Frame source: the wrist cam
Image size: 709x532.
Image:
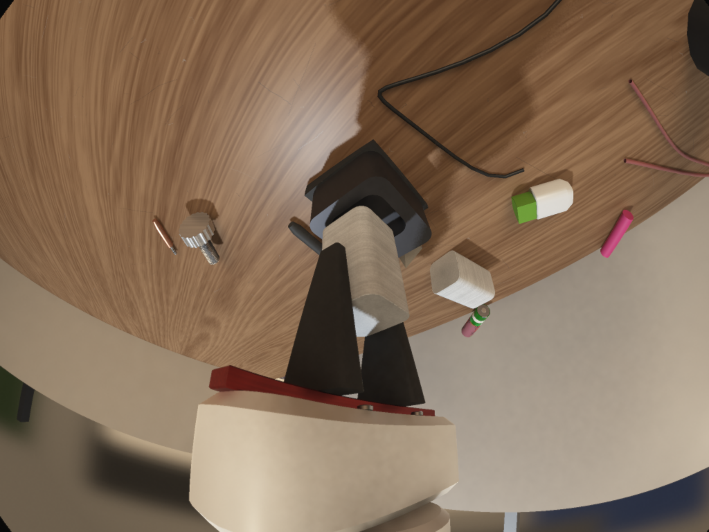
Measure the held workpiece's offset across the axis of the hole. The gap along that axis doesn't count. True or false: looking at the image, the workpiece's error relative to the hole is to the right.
False

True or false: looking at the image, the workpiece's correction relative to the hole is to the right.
True

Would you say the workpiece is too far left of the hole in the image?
Yes

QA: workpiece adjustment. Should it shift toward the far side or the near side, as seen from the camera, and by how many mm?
Near side, 2 mm

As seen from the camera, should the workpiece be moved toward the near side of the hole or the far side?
near

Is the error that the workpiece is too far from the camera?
Yes
